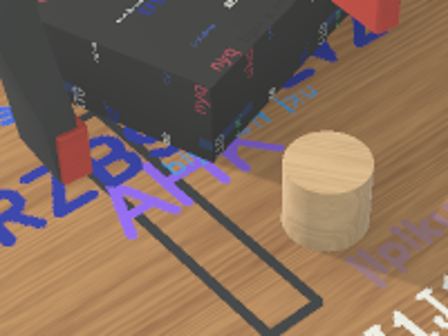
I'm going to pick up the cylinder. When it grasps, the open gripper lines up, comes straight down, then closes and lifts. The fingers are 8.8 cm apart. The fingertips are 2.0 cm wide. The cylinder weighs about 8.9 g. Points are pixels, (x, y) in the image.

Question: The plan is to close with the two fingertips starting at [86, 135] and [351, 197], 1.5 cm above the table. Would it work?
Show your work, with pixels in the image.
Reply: Way in: a finger hits the cylinder at [364, 151].
Answer: No.
